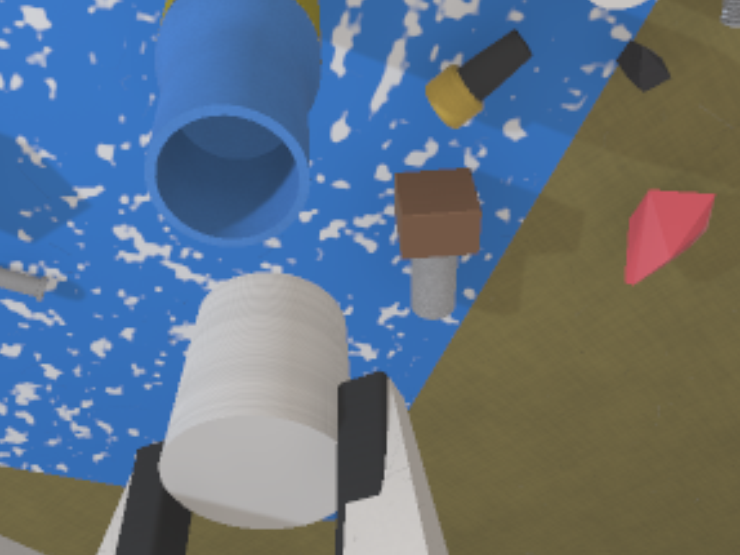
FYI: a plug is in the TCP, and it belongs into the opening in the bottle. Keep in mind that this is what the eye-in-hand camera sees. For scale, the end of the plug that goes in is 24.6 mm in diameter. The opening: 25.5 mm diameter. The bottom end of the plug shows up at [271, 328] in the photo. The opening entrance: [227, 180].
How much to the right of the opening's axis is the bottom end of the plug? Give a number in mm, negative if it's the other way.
8.7
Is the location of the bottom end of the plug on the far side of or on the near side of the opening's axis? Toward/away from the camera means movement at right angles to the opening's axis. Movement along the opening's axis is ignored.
far side
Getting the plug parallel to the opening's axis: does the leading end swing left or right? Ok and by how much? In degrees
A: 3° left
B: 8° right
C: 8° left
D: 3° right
A
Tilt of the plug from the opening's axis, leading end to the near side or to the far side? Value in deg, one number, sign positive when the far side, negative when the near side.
-3
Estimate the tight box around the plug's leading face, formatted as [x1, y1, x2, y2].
[197, 272, 345, 377]
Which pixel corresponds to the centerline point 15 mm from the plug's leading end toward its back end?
[265, 403]
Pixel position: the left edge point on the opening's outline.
[155, 174]
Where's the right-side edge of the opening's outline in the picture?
[298, 186]
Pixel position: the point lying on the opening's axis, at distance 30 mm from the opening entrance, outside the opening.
[217, 291]
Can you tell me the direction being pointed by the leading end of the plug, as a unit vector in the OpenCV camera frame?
[0.02, -0.74, 0.67]
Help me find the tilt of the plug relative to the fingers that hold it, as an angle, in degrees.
0°
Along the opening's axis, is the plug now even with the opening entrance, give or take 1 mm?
no
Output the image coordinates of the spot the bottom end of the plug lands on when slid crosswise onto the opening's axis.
[215, 306]
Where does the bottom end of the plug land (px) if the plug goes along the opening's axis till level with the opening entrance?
[275, 202]
